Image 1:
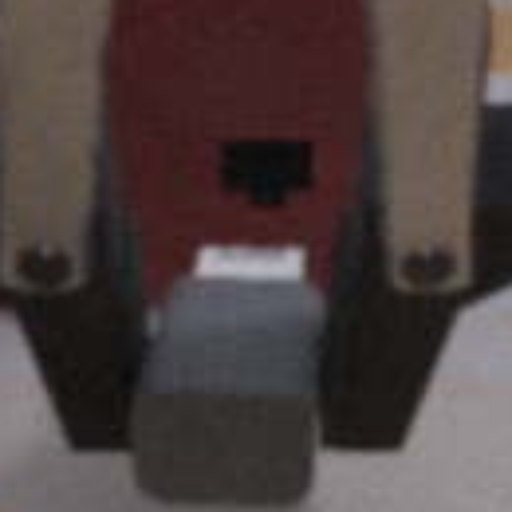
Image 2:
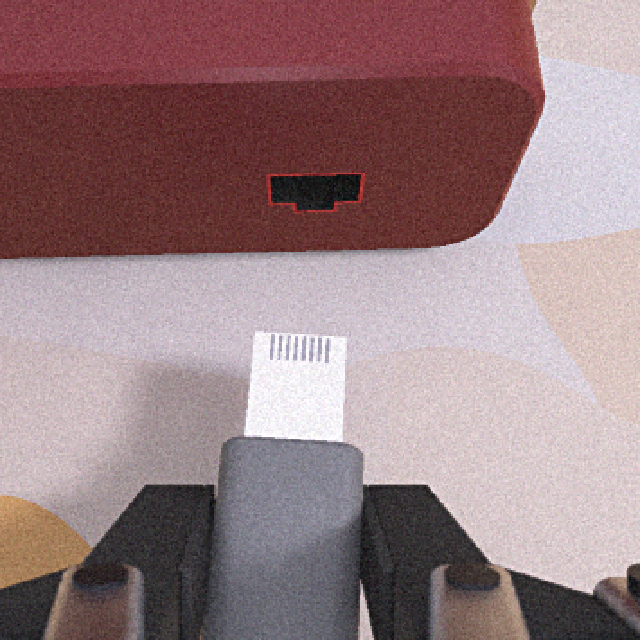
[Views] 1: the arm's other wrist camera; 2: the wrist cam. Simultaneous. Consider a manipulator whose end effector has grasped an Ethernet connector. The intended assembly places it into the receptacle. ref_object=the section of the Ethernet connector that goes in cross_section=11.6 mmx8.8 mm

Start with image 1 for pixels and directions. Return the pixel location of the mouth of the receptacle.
(267, 165)
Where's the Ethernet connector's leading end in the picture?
(252, 276)
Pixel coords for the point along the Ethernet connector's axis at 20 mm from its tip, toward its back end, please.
(240, 346)
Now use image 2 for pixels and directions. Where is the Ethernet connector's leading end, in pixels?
(300, 344)
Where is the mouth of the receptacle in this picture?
(315, 189)
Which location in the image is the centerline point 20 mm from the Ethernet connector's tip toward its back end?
(290, 493)
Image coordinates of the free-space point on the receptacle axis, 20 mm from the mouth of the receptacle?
(320, 326)
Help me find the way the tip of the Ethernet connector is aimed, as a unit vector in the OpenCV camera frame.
[0.07, -0.88, 0.46]
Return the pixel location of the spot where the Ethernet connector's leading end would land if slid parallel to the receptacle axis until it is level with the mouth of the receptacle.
(296, 206)
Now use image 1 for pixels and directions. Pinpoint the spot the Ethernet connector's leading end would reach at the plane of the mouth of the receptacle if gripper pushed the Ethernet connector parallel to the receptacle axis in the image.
(247, 202)
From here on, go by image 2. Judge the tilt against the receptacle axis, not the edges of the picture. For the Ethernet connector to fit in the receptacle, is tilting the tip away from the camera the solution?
No
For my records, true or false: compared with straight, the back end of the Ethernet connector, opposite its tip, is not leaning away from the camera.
True
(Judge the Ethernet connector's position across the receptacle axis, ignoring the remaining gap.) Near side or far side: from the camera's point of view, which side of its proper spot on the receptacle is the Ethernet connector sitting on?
Far side
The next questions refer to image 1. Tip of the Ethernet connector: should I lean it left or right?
Left.
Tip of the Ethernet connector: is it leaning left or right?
Right.
